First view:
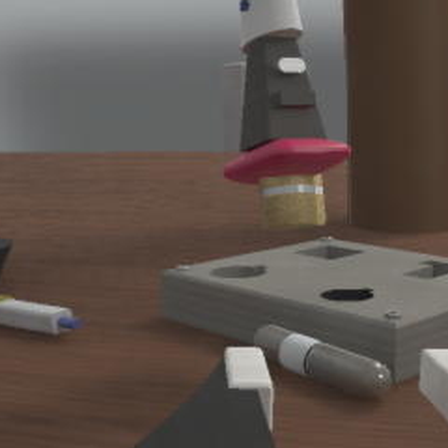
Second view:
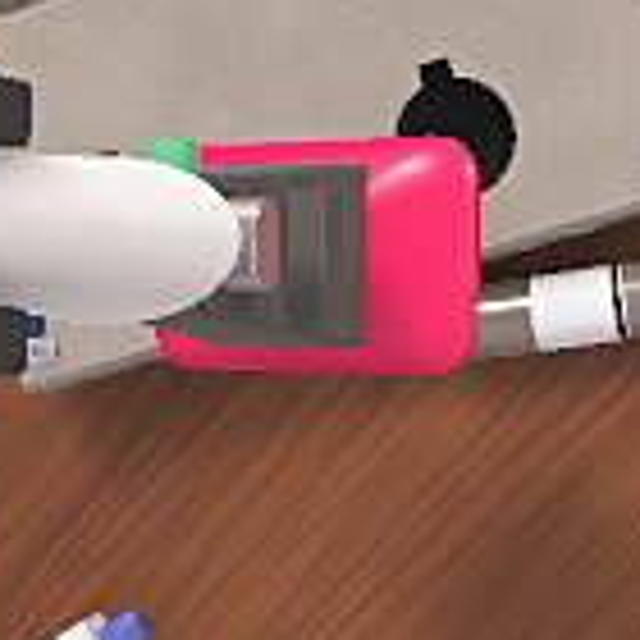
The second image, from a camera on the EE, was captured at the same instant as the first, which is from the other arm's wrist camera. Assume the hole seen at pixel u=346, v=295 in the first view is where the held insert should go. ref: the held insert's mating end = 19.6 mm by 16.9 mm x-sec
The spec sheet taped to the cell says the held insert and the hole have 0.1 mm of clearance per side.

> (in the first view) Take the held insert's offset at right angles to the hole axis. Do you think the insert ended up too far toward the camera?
Yes
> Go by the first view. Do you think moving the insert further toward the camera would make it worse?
Yes
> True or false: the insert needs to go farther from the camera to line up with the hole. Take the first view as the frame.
True
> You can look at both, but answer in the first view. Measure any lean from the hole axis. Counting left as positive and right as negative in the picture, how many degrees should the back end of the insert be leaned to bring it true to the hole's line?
-5.6°
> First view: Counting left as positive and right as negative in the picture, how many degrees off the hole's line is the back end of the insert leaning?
5.6°
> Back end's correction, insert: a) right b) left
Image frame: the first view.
a
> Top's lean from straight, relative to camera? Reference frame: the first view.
13.6° away from the camera.
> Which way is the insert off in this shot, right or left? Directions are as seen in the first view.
It's off to the left.
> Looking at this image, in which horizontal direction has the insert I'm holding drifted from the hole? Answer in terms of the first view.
To the left.
